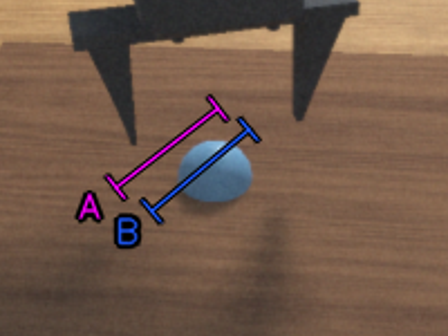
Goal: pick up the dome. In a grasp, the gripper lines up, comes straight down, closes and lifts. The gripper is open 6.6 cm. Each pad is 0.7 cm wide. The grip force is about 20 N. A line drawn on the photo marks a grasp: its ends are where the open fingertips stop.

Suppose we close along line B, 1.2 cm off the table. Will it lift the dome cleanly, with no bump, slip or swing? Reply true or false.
false
